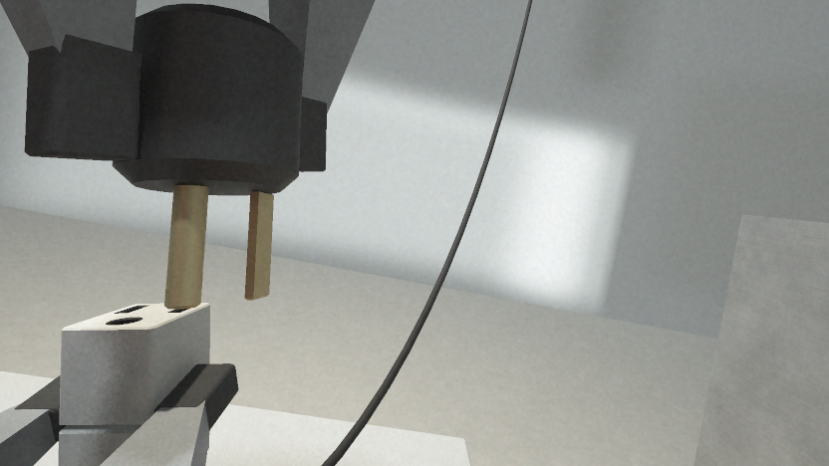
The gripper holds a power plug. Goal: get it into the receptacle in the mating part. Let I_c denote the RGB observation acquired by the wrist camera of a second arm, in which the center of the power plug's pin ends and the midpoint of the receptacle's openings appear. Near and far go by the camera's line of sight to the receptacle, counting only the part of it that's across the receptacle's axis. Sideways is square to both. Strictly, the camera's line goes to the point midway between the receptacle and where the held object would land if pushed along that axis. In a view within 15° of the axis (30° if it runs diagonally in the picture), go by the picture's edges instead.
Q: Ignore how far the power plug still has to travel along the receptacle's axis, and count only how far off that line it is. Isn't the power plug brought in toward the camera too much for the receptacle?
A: Yes
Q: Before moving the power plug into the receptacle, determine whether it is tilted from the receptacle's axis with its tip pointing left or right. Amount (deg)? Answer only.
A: 3° left
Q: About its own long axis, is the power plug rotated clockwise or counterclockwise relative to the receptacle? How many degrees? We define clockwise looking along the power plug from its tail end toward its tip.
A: 0°
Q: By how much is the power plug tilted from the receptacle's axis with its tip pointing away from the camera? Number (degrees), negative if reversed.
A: -5
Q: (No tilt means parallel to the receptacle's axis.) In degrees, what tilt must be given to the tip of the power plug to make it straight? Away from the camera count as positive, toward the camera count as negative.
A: +5°
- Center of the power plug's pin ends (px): [204, 302]
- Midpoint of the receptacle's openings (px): [143, 314]
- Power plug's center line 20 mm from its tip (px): [212, 182]
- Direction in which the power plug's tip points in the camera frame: [0.02, 0.99, -0.15]
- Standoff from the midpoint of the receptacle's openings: 10 mm
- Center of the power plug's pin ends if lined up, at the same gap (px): [144, 272]
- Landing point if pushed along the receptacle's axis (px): [204, 362]
